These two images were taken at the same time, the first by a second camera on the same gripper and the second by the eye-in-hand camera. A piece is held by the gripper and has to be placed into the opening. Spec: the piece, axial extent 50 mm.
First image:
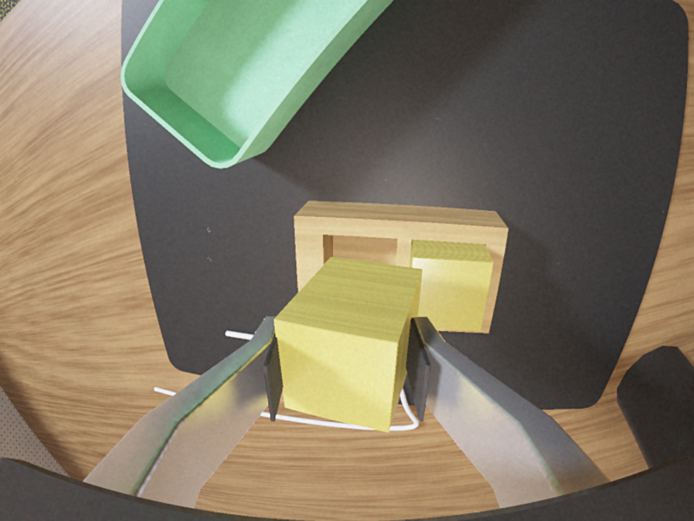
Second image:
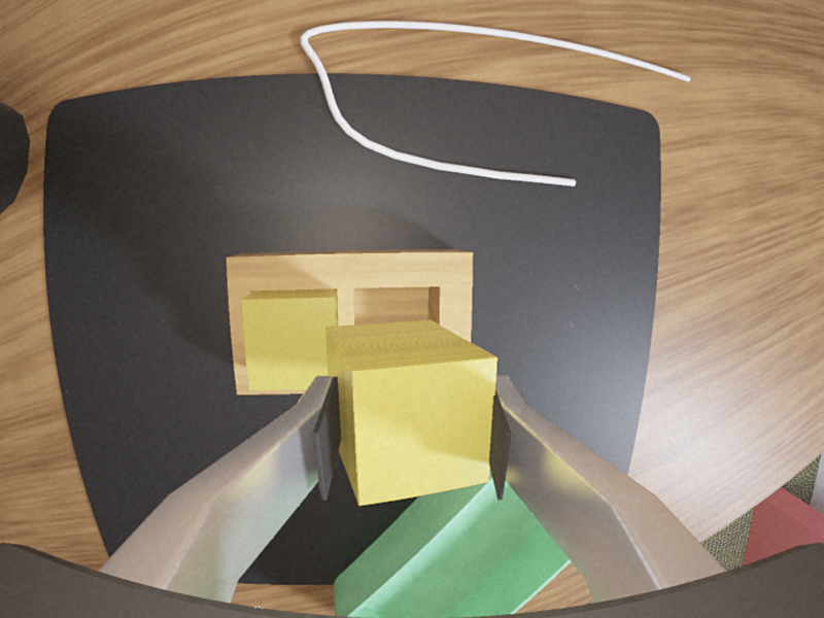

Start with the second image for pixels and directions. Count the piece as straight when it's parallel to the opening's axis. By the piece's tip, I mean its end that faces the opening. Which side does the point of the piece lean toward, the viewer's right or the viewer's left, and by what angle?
The viewer's left, 9.1°

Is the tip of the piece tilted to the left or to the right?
The tip is tilted to the left.

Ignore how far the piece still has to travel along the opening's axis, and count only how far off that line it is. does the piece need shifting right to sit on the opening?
yes

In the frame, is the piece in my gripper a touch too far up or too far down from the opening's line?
down

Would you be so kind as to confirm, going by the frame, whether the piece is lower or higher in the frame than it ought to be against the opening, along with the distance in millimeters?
Lower, 6.2 mm
